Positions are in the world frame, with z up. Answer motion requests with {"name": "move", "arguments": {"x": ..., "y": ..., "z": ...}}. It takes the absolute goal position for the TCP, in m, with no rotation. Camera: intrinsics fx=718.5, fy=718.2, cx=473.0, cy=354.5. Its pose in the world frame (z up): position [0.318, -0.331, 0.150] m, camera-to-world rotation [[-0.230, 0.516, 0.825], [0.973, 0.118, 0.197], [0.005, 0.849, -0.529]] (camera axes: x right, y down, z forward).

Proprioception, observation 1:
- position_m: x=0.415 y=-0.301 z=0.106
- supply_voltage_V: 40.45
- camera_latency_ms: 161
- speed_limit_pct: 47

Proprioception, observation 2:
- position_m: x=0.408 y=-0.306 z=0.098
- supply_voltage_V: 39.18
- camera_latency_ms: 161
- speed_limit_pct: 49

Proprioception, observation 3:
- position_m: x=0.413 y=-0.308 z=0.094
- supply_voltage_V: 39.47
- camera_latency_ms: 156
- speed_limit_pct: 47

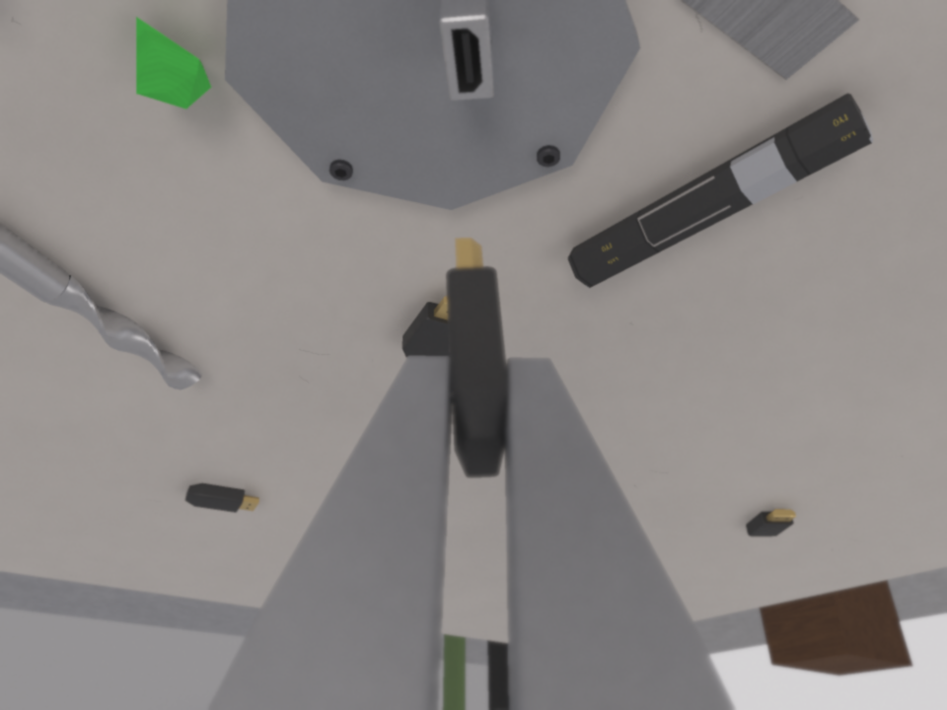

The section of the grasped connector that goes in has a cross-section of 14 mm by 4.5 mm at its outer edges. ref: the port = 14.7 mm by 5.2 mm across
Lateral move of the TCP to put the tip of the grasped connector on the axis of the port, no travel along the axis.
{"name": "move", "arguments": {"x": 0.405, "y": -0.310, "z": 0.094}}
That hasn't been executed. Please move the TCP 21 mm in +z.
{"name": "move", "arguments": {"x": 0.413, "y": -0.308, "z": 0.115}}
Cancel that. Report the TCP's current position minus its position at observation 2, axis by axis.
x=0.005 y=-0.002 z=-0.004
